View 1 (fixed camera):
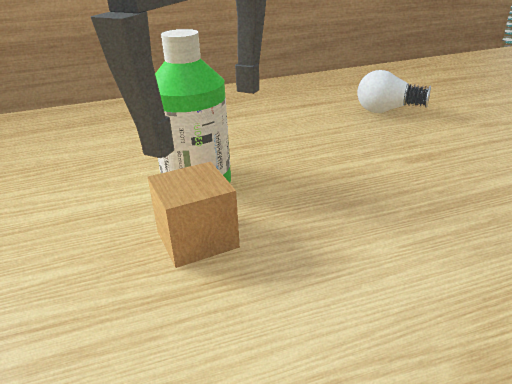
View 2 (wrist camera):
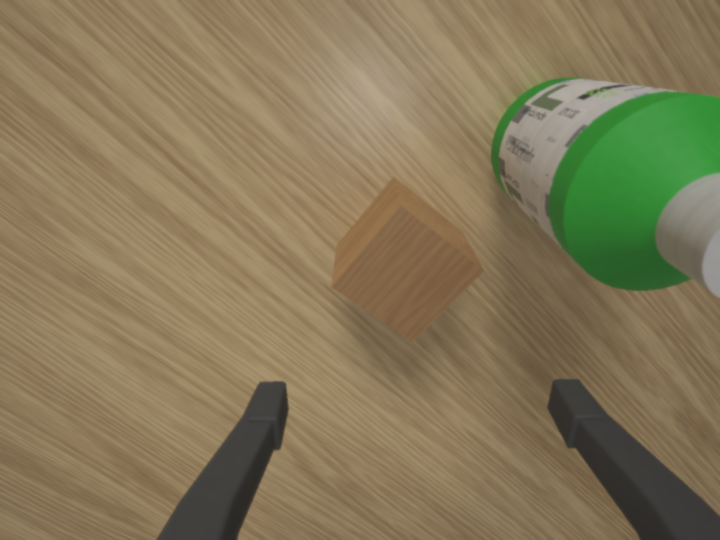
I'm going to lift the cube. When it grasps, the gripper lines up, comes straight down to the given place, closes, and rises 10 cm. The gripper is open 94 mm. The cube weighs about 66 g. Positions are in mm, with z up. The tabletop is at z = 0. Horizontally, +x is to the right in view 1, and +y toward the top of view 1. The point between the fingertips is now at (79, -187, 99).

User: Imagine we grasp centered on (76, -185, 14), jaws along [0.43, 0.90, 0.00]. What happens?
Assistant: It slips out as the fingers close.
